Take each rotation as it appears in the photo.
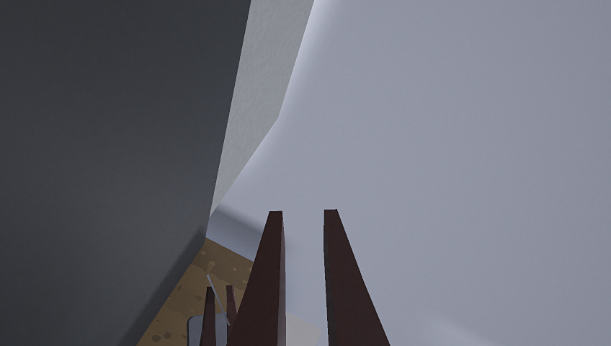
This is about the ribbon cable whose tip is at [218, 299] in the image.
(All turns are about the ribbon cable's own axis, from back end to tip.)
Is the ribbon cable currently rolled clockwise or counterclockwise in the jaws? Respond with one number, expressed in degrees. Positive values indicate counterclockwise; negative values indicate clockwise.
+22
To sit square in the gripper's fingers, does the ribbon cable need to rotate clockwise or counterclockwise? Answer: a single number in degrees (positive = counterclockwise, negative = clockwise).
-22
